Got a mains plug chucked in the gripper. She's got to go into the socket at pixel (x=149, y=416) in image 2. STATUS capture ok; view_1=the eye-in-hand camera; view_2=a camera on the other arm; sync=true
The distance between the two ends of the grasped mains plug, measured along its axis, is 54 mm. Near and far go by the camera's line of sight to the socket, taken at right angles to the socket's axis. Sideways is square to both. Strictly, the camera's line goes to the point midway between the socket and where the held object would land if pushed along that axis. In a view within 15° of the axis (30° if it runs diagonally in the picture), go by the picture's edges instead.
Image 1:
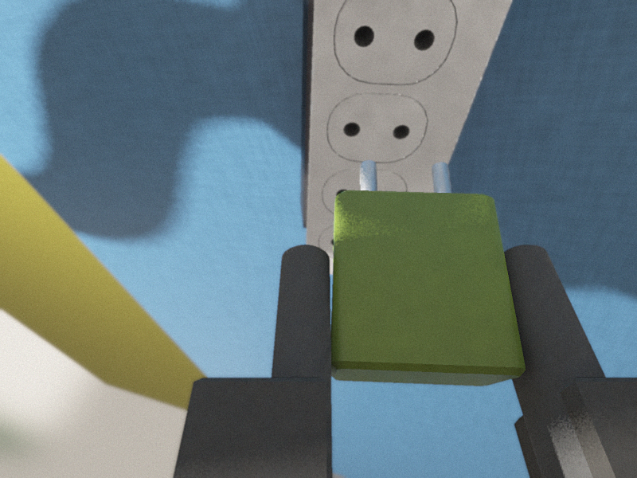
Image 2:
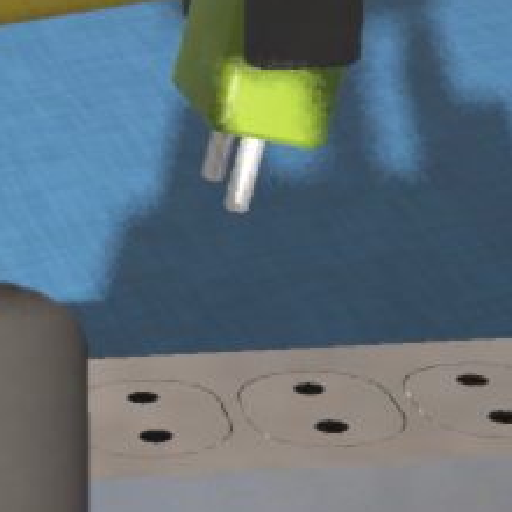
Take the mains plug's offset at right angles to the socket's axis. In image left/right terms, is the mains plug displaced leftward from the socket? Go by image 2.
No
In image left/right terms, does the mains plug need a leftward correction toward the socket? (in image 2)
Yes
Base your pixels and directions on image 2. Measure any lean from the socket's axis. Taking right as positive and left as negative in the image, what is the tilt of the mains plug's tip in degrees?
-13°
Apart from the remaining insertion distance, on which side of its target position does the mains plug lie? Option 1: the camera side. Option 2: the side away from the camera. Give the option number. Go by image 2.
2
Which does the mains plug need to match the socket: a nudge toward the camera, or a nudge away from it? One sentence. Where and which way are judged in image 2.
It needs a nudge toward the camera.
